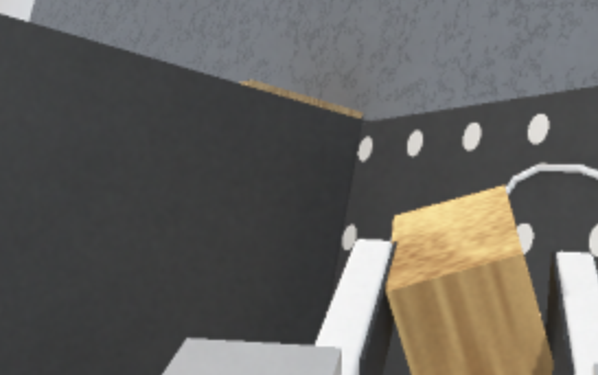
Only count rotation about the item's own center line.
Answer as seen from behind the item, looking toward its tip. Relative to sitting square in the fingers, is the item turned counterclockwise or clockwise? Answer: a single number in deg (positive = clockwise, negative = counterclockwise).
-19
